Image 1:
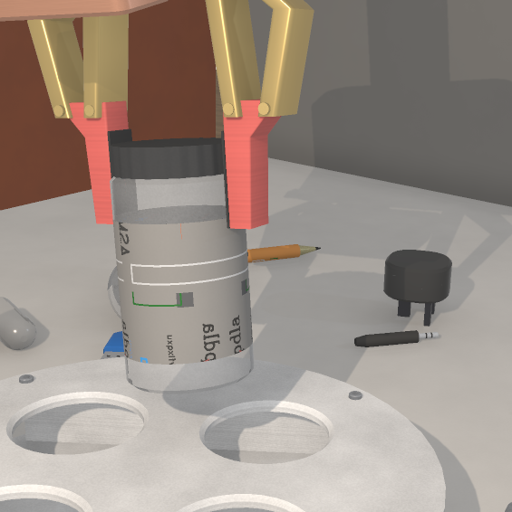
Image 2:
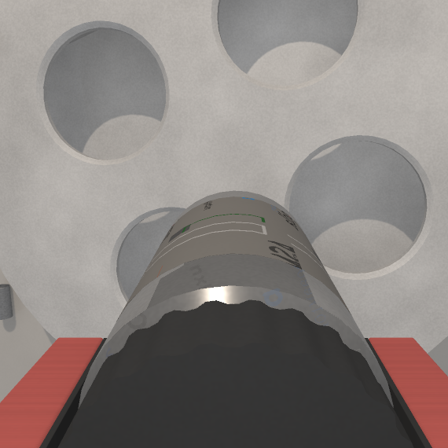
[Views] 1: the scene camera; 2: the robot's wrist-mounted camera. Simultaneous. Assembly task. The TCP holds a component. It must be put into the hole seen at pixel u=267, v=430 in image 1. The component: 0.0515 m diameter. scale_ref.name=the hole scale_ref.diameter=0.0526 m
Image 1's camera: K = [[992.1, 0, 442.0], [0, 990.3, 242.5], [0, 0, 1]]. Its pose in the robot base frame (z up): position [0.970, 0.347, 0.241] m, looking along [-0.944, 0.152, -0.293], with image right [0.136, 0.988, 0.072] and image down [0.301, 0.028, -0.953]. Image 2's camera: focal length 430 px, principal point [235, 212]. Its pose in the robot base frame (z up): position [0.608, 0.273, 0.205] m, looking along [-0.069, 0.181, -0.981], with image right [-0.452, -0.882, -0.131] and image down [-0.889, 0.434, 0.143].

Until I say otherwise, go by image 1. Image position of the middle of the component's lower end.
[191, 375]
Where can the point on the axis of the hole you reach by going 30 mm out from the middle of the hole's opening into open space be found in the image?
[268, 365]
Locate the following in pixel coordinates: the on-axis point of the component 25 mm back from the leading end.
[187, 317]
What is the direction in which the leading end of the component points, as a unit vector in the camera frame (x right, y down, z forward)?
[0.03, 0.98, 0.18]
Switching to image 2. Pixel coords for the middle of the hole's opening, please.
[174, 273]
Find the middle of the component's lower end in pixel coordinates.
[235, 262]
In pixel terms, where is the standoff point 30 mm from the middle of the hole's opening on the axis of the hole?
[151, 298]
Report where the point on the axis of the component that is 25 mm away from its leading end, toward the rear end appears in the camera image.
[235, 290]
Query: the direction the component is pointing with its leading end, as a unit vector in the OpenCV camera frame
[0.00, -0.22, 0.97]
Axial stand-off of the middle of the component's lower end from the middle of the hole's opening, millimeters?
24.3 mm
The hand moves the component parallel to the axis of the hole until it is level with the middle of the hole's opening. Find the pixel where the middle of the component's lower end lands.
[243, 246]
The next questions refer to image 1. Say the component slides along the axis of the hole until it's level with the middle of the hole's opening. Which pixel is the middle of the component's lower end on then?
[191, 427]
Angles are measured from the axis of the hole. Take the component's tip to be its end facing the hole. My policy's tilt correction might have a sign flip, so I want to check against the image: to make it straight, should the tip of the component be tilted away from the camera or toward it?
The tip should be tilted away from the camera.
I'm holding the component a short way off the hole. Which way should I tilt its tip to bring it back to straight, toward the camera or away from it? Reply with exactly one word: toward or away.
away
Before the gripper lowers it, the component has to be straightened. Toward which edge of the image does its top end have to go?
Right
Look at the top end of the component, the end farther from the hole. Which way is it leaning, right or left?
Left
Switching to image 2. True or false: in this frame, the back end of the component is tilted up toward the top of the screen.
False
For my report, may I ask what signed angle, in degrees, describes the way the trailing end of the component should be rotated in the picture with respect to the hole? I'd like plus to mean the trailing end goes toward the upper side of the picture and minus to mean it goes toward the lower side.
+5°
